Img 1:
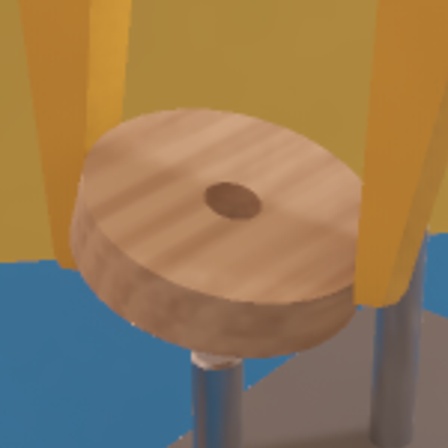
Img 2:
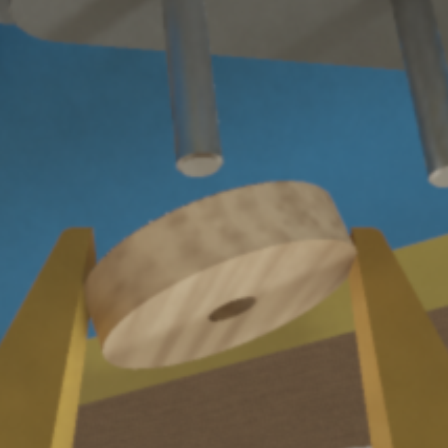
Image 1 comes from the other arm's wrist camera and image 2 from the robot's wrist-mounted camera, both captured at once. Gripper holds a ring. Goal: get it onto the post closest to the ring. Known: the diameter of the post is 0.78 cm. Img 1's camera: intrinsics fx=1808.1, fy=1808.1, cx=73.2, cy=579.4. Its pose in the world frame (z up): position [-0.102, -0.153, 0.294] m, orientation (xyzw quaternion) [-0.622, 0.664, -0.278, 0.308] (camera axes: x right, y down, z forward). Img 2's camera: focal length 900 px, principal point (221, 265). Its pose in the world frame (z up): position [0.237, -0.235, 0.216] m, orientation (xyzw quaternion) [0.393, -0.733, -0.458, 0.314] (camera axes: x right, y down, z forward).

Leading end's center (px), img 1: (216, 257)
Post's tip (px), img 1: (216, 351)
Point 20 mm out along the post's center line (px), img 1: (215, 231)
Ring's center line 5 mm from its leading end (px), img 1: (224, 229)
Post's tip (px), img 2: (200, 167)
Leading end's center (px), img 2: (209, 253)
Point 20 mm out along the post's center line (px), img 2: (211, 278)
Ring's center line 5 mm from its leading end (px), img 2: (221, 281)
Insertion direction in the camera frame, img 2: [-0.10, -0.92, 0.38]
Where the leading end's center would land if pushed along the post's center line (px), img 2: (200, 166)
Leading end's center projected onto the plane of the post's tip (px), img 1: (218, 350)
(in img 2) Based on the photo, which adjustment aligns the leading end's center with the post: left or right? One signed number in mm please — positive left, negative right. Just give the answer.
0.1
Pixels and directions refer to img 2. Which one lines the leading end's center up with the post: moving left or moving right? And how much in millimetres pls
0.1 mm left
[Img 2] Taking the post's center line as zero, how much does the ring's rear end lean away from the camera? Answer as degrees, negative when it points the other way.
1
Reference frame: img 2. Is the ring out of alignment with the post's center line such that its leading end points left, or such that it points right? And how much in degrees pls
15° left
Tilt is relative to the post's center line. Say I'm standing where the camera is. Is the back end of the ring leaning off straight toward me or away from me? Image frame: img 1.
Toward
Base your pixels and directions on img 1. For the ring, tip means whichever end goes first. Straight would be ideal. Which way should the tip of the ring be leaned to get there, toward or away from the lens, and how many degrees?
Toward the lens, 7°
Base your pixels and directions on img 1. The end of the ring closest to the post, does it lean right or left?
It leans left.
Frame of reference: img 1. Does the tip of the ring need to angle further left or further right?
Further right
